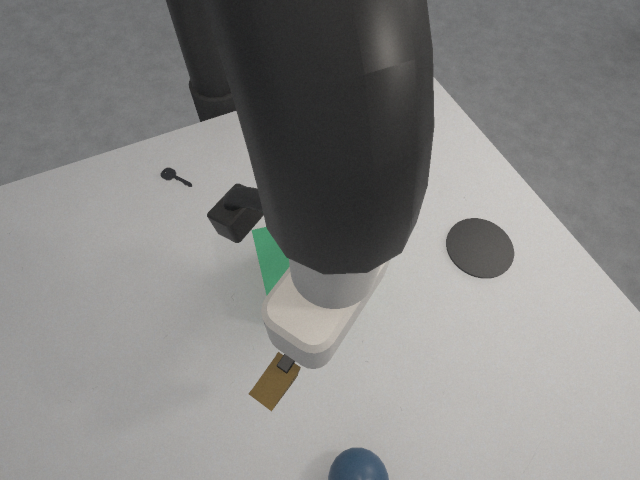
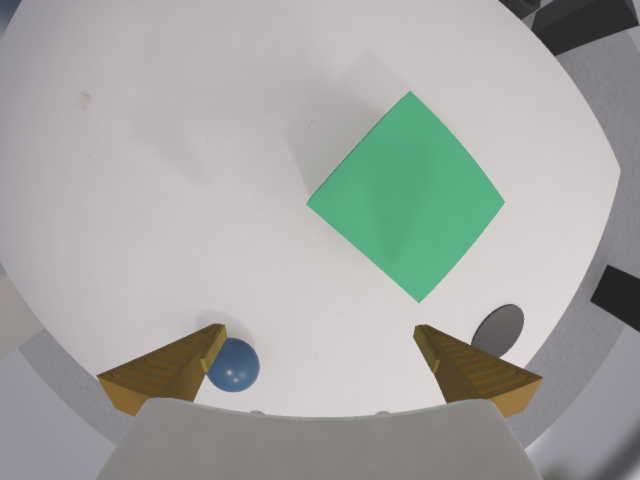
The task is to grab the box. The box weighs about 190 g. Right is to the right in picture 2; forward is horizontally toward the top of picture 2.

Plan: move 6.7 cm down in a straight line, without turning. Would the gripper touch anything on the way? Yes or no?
Yes
